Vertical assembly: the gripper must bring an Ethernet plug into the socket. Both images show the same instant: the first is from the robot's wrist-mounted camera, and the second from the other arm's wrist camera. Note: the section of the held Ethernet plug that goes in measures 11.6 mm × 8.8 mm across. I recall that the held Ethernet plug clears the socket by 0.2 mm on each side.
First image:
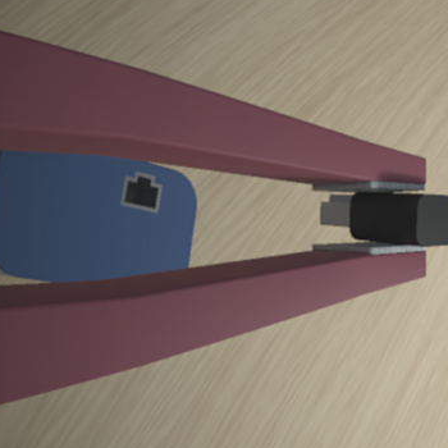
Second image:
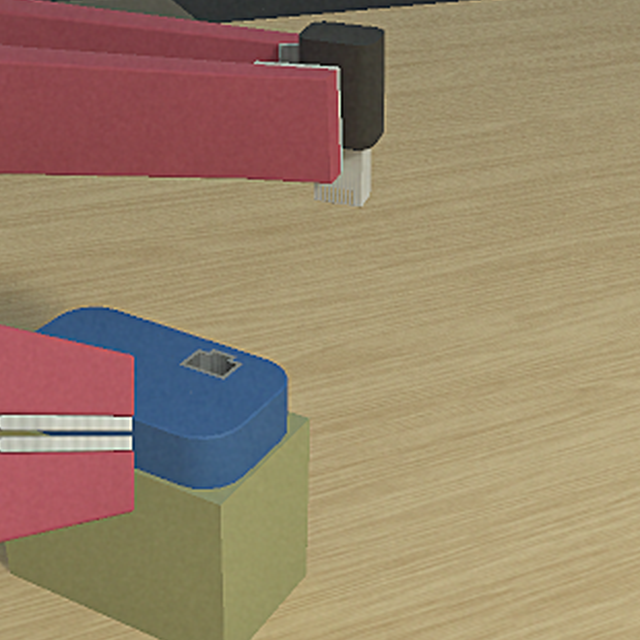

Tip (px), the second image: (342, 198)
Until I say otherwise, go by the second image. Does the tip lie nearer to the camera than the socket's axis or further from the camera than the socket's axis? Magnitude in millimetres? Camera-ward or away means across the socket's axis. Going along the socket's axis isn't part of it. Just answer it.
Nearer, 18.3 mm
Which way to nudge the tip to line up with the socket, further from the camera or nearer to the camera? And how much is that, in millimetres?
Further, 18.3 mm
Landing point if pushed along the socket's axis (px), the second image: (334, 402)
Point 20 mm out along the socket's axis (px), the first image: (165, 193)
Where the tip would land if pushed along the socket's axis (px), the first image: (231, 211)
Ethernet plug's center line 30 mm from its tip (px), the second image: (342, 71)
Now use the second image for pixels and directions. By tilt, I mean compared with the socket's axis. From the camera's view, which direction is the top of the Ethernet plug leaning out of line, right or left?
Left
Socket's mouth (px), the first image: (141, 194)
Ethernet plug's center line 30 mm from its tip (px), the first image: (412, 218)
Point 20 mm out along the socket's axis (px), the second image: (208, 299)
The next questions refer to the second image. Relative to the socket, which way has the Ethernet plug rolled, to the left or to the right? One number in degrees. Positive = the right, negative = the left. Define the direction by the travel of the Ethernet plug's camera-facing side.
10
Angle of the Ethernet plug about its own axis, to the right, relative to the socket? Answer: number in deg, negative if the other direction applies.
10
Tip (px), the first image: (334, 213)
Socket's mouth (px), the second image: (211, 364)
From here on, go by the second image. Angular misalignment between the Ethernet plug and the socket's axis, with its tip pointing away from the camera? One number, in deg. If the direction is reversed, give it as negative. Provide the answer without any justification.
1
